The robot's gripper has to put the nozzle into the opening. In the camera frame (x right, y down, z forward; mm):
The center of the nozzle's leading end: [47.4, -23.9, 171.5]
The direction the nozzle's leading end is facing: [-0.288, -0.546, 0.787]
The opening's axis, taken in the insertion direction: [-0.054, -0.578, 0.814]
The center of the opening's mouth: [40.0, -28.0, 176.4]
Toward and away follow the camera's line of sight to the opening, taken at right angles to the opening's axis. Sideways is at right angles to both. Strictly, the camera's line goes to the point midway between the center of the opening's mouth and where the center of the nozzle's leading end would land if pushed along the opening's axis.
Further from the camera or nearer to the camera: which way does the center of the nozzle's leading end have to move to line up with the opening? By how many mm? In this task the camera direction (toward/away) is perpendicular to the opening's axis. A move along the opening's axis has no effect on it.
nearer, 4.3 mm
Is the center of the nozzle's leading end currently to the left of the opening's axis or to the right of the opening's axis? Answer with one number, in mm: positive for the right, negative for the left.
5.5
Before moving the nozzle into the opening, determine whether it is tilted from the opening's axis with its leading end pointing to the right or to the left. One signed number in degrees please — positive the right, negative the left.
-12
